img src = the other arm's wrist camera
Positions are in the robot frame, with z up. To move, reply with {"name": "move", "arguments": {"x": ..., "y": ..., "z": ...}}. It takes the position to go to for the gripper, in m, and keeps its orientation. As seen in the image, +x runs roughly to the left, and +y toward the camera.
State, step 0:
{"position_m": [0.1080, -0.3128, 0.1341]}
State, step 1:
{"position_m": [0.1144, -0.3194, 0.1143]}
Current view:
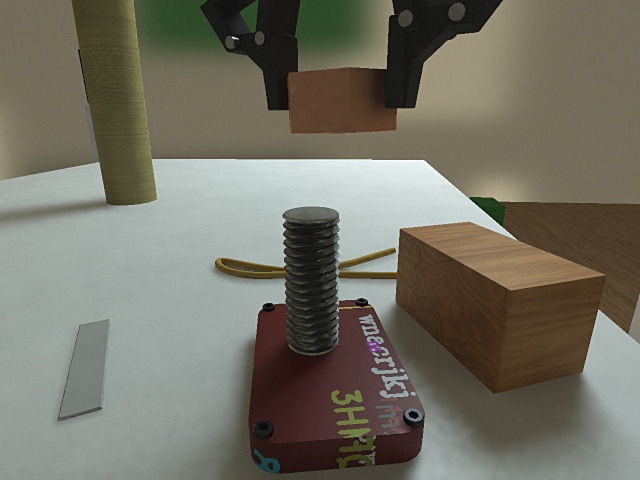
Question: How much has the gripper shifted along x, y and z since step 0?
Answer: [0.0064, -0.0066, -0.0198]
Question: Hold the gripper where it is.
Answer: {"name": "move", "arguments": {"x": 0.1144, "y": -0.3194, "z": 0.1143}}
